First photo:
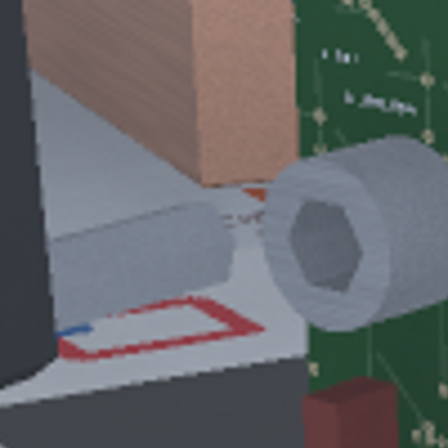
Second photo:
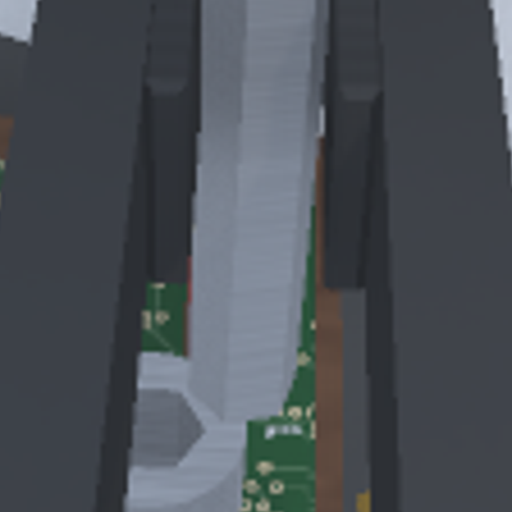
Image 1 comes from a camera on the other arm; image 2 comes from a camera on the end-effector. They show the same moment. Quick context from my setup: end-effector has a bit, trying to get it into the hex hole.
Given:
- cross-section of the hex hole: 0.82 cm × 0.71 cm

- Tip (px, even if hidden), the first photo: (207, 241)
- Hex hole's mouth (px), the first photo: (325, 245)
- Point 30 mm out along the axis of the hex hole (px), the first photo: (41, 329)
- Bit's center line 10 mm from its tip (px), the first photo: (114, 268)
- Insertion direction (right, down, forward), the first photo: [0.59, -0.28, 0.76]
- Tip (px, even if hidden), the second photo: (241, 386)
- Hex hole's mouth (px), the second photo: (147, 427)
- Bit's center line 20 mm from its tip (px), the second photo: (254, 194)
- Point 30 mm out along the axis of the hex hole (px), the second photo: (149, 142)
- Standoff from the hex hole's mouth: 7 mm
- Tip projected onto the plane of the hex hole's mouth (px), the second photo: (238, 439)
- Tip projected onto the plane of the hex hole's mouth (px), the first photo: (265, 225)
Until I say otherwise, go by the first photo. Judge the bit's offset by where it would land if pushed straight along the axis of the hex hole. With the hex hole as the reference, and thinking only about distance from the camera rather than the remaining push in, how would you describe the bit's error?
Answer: Further from the camera than the target
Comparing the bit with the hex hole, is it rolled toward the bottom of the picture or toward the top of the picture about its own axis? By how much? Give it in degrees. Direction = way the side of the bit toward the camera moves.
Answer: Up, 14 degrees
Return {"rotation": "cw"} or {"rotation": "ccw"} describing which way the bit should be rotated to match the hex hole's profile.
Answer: {"rotation": "cw"}
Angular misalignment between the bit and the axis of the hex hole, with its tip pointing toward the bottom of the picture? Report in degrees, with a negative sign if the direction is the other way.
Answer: 0
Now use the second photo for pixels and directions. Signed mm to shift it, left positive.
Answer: 6 mm
